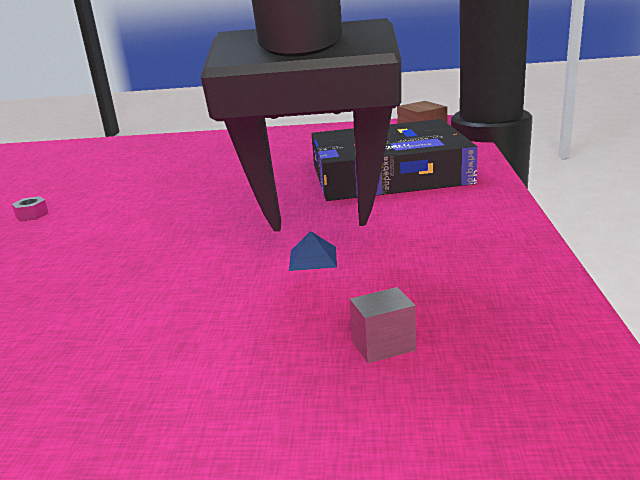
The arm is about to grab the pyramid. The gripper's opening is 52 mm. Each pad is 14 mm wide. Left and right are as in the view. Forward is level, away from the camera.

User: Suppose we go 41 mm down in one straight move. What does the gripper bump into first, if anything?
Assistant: The table
